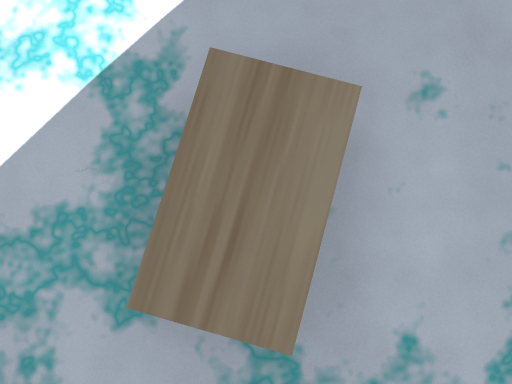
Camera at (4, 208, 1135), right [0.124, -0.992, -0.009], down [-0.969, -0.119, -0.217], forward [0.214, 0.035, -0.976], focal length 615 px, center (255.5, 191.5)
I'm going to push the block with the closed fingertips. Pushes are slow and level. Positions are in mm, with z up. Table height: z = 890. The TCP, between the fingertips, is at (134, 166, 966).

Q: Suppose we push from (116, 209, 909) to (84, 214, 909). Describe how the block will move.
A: It slides along with almost no turn.
